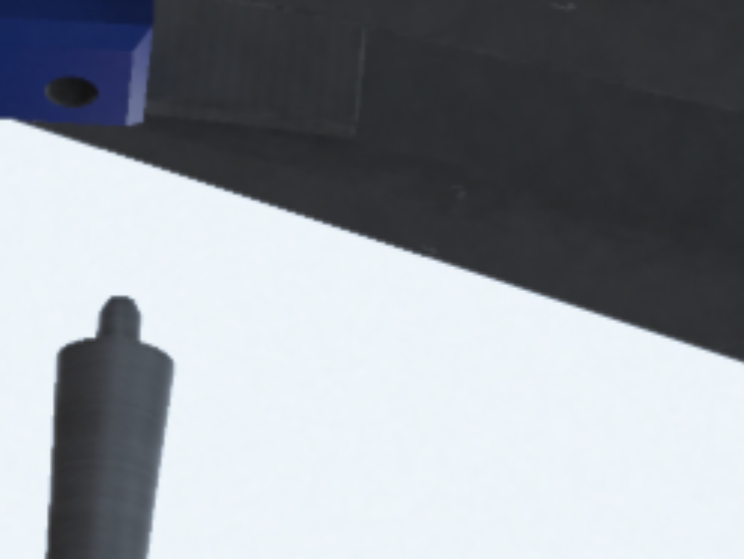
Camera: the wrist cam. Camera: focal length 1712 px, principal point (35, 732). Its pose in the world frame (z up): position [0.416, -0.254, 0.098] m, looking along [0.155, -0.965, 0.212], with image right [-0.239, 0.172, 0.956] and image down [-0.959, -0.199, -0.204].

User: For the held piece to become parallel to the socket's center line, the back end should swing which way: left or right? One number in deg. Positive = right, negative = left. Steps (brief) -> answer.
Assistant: Tip at (121, 302)
20 mm back along its center line: (102, 498)
If it were straight, that would be at (110, 499)
The difference has a component of 8.5 px left
At about 10.67 px/mm, that's 8.5 / 10.67 = 0.8 mm
Its back end leans asin(0.8 / 20) = 2° that way, so its tip points right
So: 2
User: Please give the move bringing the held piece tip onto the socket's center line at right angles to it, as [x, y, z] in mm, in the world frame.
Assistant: [1.8, -1.2, -5.6]
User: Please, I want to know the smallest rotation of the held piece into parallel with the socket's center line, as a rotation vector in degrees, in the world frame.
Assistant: [0, 2, 0]
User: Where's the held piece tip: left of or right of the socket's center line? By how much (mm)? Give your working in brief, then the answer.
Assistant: Tip at (121, 302), socket at (71, 92)
Gap along the axis ≈ 22.3 mm
Pushed straight in, it lands at (132, 94)
Its miss has a component of 60.9 px right
Scale that way ≈ 10.1 px/mm
Offset = 60.9 / 10.1 = 6.0 mm
So: right, 6.0 mm
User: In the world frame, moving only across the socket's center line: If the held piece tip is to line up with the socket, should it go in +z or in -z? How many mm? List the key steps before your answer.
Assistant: Move right ≈ -6.0 mm, along [-0.30, 0.18, 0.94]
Move away from the camera ≈ 0.2 mm, along [-0.05, -0.98, 0.17]
z: -6.0 × 0.94 + 0.2 × 0.17 = -5.6 mm
So: -z, 5.6 mm
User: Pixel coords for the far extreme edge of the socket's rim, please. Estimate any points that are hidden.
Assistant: (71, 106)
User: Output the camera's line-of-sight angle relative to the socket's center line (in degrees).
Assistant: 57°
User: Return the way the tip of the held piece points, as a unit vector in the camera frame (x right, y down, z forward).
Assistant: [0.10, -0.97, 0.21]
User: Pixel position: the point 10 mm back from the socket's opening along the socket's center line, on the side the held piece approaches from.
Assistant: (65, 183)
